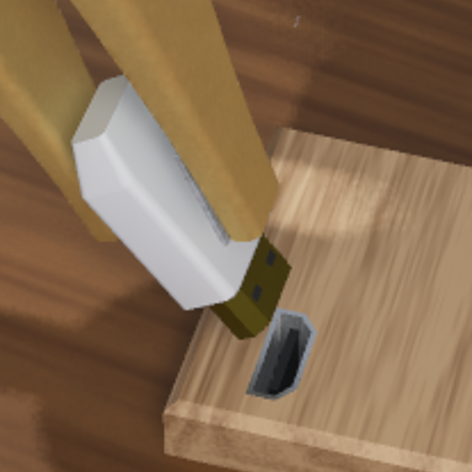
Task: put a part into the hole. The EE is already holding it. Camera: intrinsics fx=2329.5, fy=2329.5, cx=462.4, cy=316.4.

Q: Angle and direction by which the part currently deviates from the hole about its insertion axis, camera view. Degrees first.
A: 3° clockwise
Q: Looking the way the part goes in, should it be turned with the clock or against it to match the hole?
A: Against it
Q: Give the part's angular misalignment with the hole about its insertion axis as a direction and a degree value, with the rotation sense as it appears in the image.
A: clockwise 3 deg
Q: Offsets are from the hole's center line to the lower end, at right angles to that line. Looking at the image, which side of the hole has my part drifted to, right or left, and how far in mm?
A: Left, 2.3 mm
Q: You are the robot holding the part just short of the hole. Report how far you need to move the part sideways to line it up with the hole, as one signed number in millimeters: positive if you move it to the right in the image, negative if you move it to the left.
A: +2.3 mm
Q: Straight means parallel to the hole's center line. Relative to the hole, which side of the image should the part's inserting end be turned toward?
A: Left
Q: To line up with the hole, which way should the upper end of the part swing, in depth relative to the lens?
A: Toward the lens
